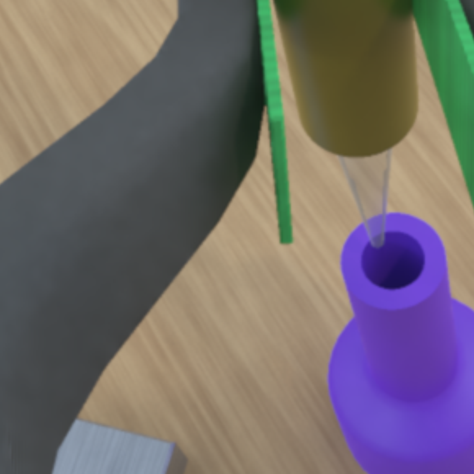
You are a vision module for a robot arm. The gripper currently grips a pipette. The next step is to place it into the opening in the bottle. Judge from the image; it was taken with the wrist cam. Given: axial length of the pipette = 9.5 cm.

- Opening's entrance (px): [392, 260]
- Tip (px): [377, 241]
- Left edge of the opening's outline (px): [361, 266]
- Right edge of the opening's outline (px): [424, 253]
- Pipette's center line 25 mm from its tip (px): [365, 158]
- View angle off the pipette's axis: 23°
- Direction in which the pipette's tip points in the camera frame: [0.14, 0.50, 0.85]
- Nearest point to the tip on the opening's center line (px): [388, 237]
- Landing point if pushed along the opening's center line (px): [382, 264]
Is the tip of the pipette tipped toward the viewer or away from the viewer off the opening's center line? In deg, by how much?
Away, 3°
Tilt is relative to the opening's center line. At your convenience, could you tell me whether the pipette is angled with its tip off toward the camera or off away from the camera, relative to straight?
Away
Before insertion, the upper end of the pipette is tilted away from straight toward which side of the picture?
Right
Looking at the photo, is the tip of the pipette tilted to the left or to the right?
To the left.
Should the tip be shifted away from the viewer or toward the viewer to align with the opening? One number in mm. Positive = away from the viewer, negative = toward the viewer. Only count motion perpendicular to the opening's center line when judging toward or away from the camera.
+0.3
